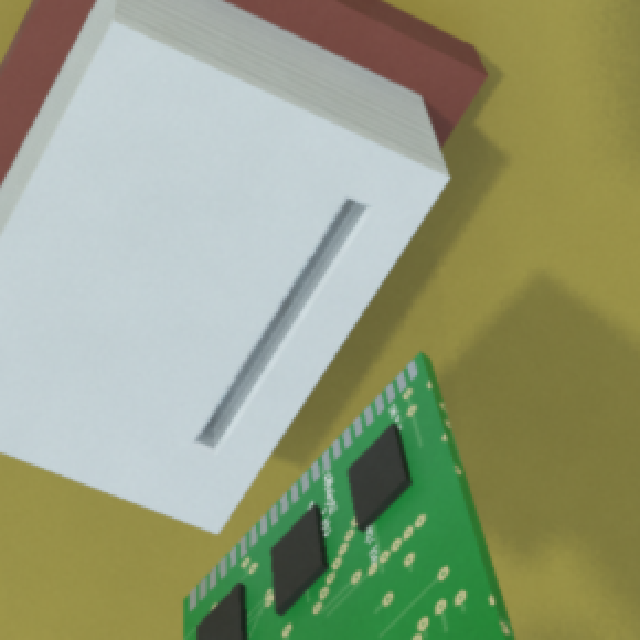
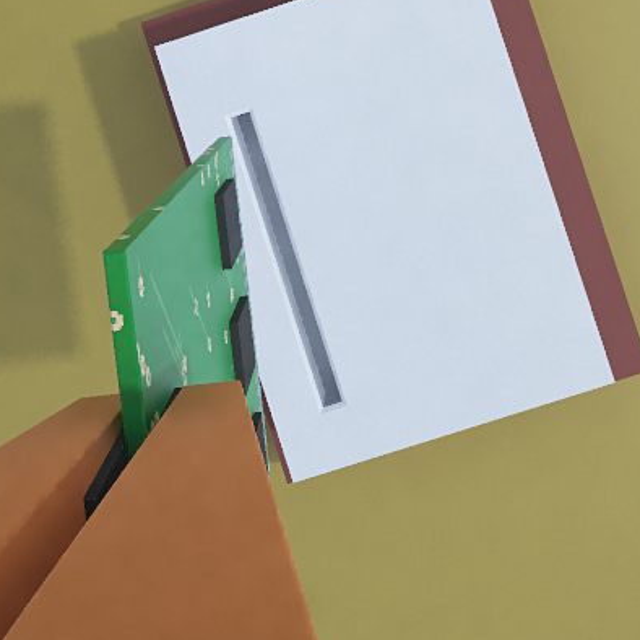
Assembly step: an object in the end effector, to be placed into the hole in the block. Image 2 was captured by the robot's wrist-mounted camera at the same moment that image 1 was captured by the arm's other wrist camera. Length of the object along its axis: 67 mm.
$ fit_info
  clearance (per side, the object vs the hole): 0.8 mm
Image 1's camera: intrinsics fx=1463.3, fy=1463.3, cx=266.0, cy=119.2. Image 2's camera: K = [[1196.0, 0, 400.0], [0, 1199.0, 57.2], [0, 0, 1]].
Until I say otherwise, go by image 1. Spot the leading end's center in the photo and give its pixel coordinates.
(303, 481)
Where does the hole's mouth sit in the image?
(278, 331)
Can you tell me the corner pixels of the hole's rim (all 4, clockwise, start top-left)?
(348, 200), (367, 209), (214, 451), (196, 444)
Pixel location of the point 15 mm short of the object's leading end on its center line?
(312, 554)
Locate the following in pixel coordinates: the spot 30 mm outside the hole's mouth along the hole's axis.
(292, 461)
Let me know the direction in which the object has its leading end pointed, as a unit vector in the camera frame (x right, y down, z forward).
[-0.04, -0.33, 0.94]
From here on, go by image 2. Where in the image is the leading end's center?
(246, 316)
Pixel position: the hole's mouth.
(285, 259)
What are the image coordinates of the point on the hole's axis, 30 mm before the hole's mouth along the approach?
(252, 295)
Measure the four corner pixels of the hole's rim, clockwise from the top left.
(229, 117), (248, 111), (341, 402), (322, 408)
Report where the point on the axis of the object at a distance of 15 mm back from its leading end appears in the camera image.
(233, 351)
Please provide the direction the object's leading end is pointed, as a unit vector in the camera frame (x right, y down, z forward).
[-0.03, -0.05, 1.00]
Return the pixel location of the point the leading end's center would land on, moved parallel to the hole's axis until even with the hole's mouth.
(286, 270)
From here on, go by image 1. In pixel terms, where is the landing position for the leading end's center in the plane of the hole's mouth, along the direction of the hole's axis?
(285, 323)
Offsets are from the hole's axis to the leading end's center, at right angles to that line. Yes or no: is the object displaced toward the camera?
Yes
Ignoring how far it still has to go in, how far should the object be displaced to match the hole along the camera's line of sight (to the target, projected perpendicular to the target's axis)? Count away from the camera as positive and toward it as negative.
+1.2 mm
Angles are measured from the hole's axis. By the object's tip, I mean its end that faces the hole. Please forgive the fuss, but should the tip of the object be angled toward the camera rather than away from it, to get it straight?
Yes
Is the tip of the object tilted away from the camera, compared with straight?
Yes
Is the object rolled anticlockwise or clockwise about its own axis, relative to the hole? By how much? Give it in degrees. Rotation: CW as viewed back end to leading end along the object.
clockwise, 12°
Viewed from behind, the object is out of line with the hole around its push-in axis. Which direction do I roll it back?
Counterclockwise
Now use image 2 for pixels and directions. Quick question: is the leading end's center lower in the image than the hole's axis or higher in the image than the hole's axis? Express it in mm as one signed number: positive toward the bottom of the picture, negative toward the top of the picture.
1.6
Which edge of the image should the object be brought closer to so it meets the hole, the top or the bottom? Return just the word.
top
